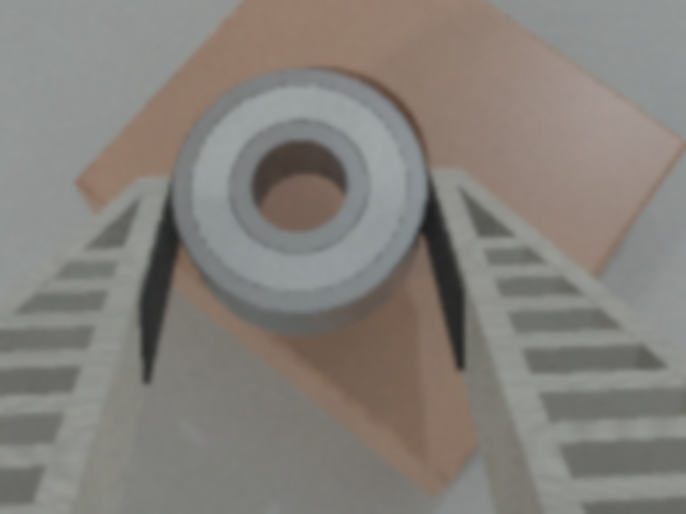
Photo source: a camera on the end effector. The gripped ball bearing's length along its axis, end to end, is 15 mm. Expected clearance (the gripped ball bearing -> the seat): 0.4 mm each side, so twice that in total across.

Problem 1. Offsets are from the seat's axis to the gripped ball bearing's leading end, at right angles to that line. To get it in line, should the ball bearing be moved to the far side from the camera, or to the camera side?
To the far side from the camera, 12.1 mm.

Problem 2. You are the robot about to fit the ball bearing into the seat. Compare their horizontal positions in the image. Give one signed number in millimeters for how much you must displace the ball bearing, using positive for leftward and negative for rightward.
-2.7 mm
